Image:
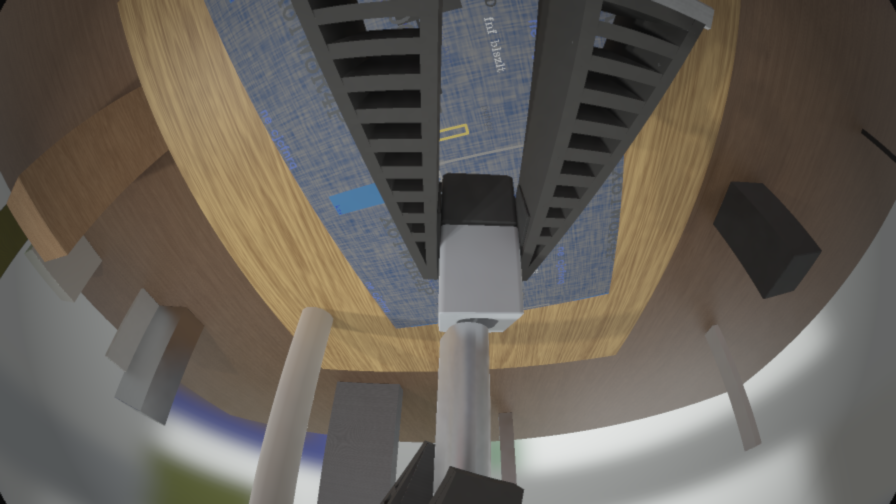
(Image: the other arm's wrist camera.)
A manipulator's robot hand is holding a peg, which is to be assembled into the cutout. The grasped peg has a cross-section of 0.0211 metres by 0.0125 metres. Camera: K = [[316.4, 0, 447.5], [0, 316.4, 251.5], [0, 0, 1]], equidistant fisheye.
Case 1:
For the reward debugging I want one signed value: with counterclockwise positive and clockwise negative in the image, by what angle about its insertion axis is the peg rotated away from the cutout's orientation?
-15°
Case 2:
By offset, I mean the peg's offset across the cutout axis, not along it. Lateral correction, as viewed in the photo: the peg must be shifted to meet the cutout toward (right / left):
Right
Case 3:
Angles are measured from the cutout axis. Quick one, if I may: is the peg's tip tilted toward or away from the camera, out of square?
Away
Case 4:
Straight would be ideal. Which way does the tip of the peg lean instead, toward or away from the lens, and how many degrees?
Away from the lens, 16°
